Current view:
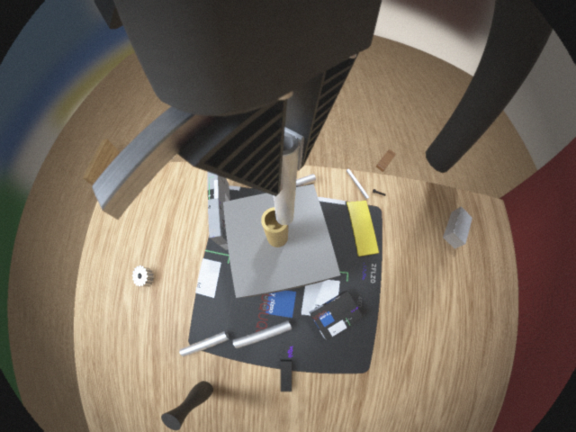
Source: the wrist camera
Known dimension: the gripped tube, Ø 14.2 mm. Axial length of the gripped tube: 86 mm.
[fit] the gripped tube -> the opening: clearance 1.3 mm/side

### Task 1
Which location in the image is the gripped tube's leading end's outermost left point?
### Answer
(276, 217)
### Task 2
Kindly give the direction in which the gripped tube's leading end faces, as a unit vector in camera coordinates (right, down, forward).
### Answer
[0.00, 0.37, 0.93]
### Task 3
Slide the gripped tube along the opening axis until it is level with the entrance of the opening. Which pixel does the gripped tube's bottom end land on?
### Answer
(284, 217)
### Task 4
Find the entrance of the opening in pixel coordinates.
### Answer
(274, 219)
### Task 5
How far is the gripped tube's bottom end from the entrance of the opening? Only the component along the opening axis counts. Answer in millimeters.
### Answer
0.1 mm
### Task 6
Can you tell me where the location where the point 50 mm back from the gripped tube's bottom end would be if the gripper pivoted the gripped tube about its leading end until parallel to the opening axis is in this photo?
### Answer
(284, 185)
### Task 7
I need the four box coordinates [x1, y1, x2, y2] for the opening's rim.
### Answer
[264, 210, 285, 229]
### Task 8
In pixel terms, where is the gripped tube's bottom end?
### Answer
(284, 216)
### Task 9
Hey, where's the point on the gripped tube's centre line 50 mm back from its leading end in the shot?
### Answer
(284, 185)
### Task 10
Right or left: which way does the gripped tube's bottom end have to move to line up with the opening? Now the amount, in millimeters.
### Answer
Left, 8.4 mm
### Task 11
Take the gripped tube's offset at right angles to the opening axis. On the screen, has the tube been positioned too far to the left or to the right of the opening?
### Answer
It has been positioned too far to the right.
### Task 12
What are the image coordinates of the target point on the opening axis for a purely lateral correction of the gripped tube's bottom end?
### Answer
(274, 219)
